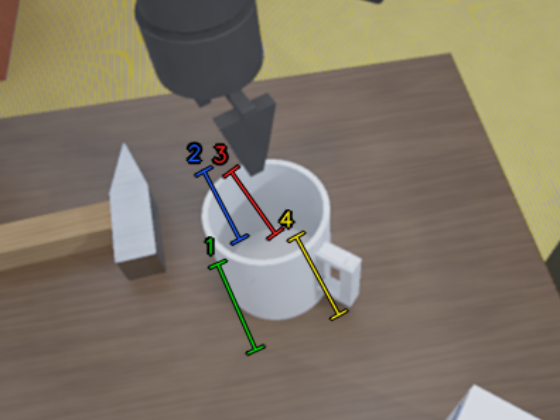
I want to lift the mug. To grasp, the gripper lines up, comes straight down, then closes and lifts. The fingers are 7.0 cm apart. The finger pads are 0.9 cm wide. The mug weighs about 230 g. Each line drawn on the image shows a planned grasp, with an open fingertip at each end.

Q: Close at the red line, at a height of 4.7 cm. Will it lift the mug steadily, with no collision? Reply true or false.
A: true
